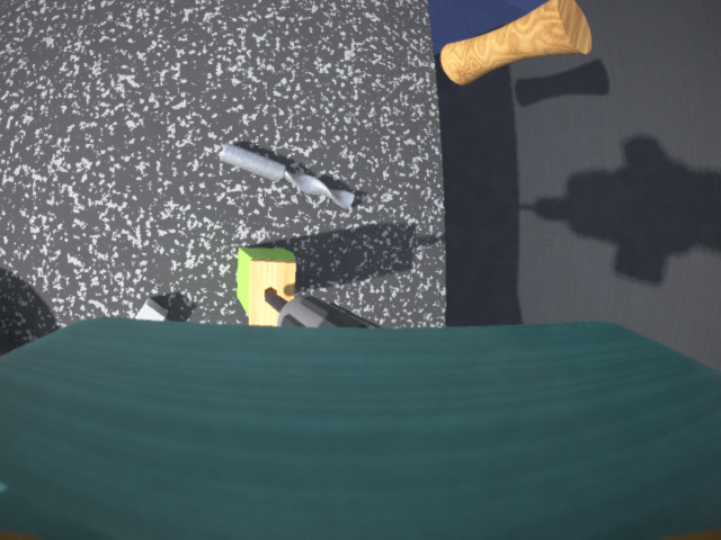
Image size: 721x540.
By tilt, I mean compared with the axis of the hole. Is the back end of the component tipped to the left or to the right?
right
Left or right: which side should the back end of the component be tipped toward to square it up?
Left
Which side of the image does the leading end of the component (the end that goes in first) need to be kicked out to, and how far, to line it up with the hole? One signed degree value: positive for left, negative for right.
-19.3°
